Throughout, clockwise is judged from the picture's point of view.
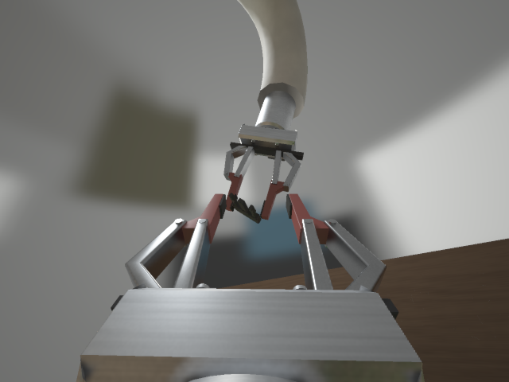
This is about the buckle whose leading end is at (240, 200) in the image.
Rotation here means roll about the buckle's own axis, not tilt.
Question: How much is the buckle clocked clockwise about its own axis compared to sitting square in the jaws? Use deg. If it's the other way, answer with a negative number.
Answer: +18
